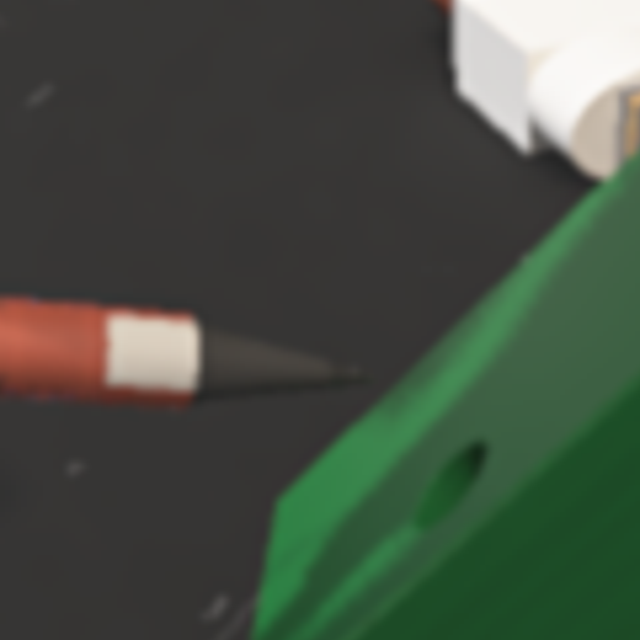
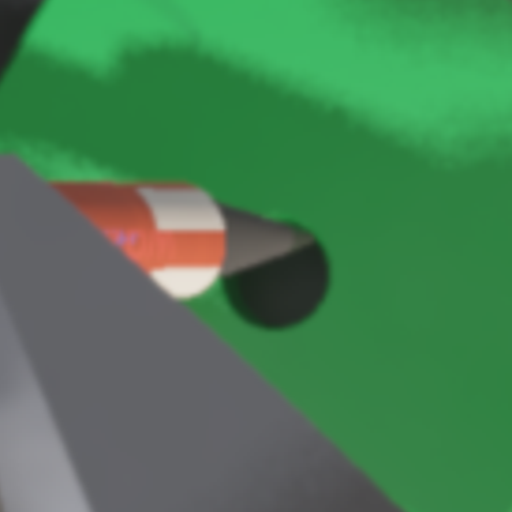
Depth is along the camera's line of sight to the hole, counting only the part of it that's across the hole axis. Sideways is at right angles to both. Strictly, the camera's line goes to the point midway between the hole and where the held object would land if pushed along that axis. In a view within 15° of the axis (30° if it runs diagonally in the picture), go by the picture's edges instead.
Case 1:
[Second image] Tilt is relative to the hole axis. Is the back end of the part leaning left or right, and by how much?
Left, 32°
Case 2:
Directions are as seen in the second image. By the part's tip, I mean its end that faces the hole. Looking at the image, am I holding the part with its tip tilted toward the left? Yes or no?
No
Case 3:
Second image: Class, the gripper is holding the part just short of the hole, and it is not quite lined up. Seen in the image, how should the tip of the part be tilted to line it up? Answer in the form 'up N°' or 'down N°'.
down 3°
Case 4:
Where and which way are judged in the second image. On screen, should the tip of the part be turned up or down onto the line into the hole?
down
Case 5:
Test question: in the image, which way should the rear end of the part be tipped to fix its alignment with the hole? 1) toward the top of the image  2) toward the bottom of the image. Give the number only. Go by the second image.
1
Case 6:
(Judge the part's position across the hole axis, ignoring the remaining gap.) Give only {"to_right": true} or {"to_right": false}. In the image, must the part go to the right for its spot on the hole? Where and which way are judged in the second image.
{"to_right": false}
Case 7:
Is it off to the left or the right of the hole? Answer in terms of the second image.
right
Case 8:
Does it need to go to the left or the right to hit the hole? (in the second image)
left
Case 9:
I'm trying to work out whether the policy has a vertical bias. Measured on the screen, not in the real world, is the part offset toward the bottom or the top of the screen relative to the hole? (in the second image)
Top
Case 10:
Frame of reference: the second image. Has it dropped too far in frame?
No
